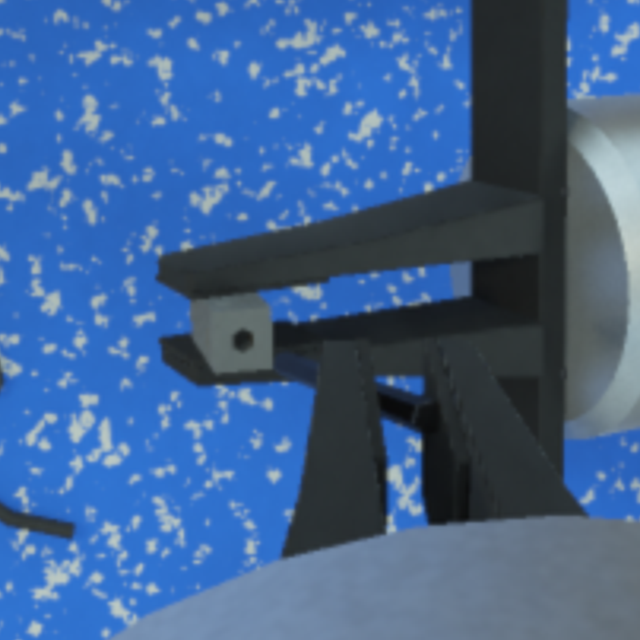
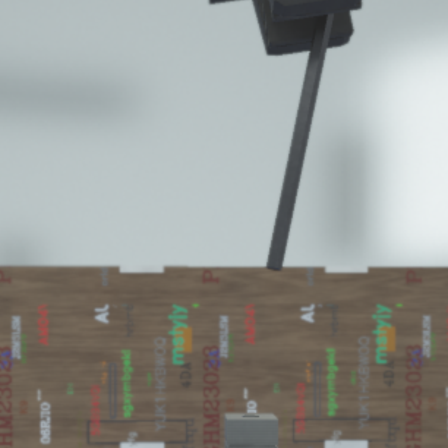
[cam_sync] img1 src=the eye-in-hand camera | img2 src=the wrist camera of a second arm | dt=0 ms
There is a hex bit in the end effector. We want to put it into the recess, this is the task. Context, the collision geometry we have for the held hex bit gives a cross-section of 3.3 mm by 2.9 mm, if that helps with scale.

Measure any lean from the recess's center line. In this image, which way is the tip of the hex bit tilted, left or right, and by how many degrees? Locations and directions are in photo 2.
Left, 11.2 degrees
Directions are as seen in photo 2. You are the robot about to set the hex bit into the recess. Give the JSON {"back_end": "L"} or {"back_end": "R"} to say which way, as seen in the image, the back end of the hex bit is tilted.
{"back_end": "R"}
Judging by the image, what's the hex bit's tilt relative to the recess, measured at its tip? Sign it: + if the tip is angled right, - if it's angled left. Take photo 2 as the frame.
-11.2°
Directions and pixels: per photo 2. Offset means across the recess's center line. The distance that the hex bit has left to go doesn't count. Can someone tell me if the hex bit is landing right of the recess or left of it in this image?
It's landing right of it.
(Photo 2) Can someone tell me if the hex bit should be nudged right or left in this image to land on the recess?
It should be nudged left.
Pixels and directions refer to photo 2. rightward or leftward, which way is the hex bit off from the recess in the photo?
rightward
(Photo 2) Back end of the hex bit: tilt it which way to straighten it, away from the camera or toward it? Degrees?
Toward the camera, 2.0°
